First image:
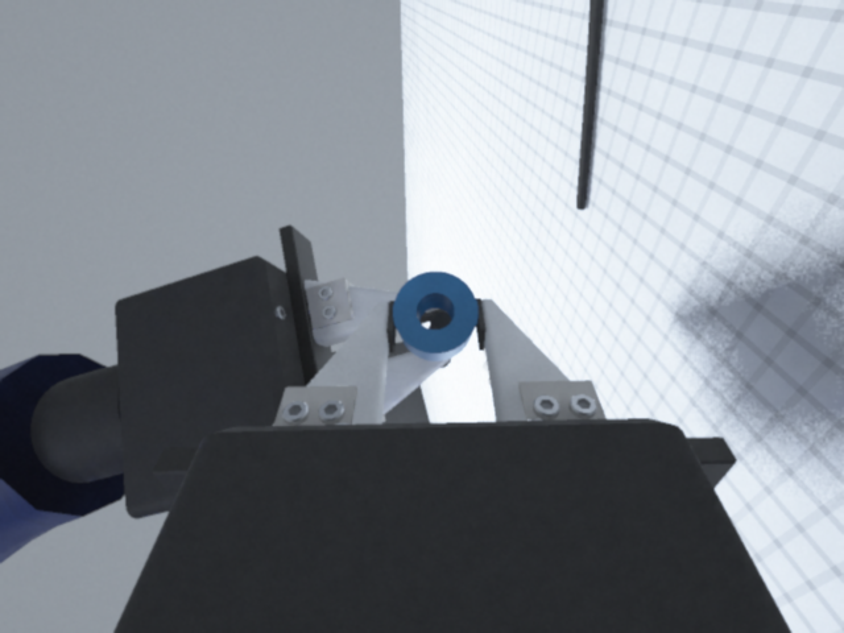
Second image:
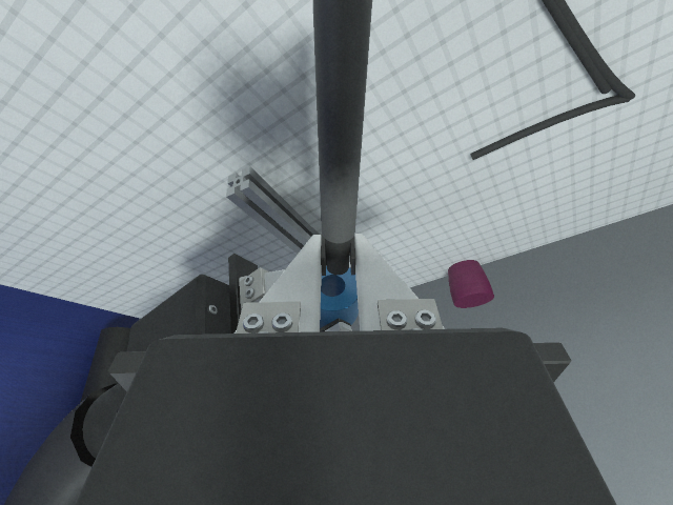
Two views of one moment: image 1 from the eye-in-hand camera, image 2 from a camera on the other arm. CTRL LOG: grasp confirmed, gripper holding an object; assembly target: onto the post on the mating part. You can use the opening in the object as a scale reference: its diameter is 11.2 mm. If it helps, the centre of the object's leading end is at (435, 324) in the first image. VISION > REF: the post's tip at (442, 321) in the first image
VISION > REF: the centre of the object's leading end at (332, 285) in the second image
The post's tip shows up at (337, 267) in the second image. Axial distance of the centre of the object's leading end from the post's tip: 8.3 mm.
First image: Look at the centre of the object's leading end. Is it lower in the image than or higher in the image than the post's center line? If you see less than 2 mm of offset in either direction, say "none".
lower
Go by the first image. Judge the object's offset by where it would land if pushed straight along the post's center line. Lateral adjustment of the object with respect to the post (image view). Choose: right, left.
Right
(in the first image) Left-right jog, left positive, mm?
-2.4 mm
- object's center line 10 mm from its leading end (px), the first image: (435, 317)
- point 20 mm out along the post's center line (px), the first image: (443, 307)
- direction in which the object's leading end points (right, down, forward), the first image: [0.03, 0.23, 0.97]
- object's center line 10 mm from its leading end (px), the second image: (332, 297)
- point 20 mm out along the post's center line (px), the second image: (337, 294)
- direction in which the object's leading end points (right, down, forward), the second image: [0.02, -0.64, -0.77]
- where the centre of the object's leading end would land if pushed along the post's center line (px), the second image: (332, 273)
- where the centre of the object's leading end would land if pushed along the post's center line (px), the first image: (436, 329)
